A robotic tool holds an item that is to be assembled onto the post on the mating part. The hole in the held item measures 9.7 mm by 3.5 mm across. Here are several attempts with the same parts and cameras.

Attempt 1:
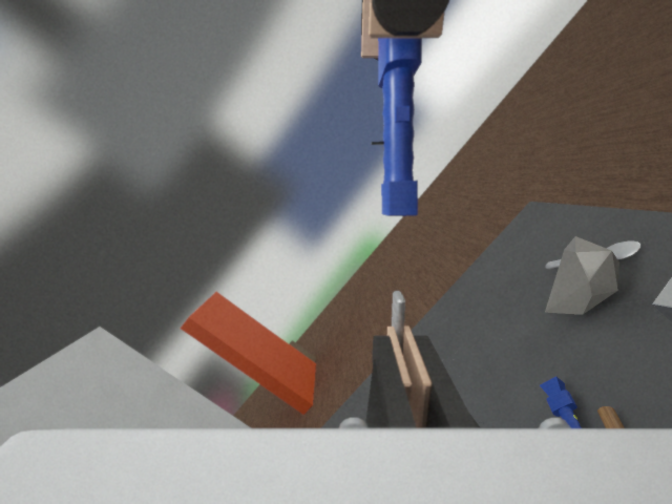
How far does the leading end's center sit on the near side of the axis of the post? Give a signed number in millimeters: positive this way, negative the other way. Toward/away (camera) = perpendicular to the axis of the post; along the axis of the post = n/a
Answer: 2
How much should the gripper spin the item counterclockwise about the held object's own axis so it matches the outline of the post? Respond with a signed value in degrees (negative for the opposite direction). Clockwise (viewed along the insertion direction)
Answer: 0
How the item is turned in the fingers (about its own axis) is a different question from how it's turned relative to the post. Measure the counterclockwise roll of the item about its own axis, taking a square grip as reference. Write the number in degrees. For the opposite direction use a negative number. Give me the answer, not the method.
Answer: 0
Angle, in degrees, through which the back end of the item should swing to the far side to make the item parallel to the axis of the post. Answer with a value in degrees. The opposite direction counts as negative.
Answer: -6
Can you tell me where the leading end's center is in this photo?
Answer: x=398, y=215
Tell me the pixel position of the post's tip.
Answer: x=399, y=295
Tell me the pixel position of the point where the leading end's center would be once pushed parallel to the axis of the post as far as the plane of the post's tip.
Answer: x=395, y=297

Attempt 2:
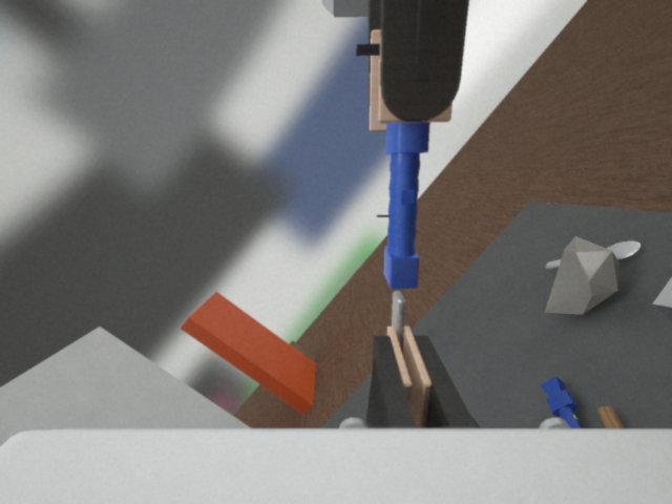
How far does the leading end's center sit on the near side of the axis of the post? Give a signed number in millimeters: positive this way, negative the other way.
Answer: 0
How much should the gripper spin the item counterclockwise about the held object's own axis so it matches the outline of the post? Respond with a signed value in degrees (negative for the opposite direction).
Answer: 0
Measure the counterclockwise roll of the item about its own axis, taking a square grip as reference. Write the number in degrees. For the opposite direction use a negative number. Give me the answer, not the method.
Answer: 0
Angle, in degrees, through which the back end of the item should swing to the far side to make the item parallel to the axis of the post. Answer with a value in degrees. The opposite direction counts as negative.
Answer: 0
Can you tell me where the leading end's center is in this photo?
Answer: x=399, y=280
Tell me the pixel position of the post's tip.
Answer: x=399, y=295
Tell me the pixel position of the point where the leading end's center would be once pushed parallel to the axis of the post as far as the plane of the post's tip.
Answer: x=399, y=295

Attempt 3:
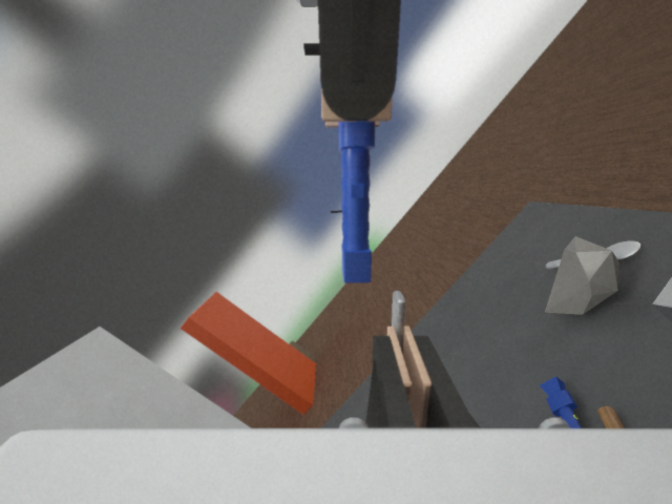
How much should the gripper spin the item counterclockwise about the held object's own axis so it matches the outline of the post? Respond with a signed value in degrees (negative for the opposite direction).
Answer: -2
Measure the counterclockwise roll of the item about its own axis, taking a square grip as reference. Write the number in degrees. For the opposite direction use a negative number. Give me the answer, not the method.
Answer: 2
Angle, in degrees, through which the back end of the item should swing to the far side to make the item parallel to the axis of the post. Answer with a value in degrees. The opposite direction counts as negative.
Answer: -3
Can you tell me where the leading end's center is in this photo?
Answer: x=355, y=276
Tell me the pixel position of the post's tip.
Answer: x=399, y=295
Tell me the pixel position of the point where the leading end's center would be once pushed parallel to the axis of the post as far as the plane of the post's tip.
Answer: x=355, y=294

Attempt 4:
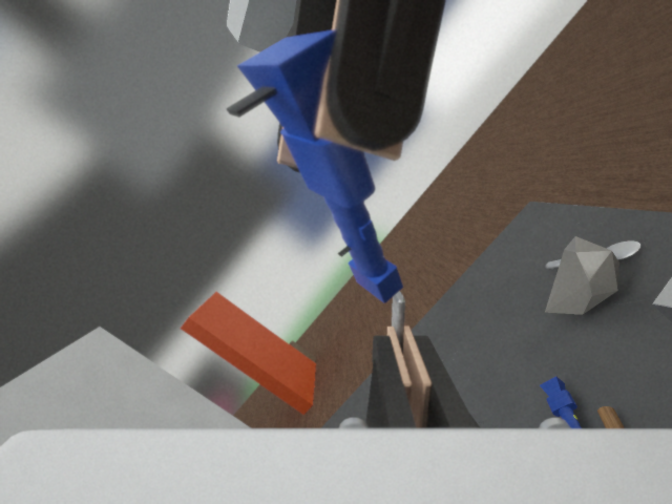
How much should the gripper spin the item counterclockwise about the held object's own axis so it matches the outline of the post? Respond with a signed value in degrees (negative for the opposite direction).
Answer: -31
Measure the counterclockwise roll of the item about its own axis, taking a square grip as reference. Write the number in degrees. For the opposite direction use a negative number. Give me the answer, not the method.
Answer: -2
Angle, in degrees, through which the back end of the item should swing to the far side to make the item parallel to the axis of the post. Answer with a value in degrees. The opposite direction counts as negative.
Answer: 31
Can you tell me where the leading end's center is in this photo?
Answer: x=379, y=284
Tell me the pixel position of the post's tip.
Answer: x=399, y=295
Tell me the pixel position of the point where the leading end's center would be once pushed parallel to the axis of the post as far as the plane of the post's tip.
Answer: x=379, y=294

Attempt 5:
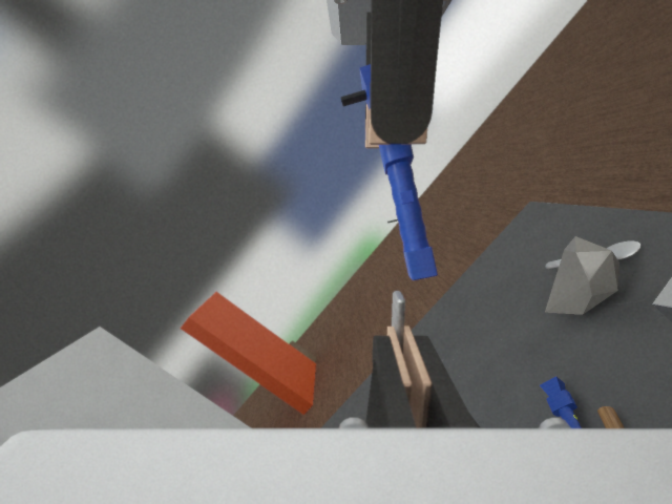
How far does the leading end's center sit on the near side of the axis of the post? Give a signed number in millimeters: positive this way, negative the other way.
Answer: -10
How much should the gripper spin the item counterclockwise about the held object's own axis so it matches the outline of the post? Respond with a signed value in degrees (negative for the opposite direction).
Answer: 6
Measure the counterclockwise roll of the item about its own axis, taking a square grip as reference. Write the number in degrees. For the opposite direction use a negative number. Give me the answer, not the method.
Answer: -2
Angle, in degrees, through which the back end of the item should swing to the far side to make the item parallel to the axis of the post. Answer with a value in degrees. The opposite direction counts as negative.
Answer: -12
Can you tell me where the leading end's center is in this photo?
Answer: x=422, y=276
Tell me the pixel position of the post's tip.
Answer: x=399, y=295
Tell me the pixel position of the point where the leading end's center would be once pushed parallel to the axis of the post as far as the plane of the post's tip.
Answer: x=422, y=285
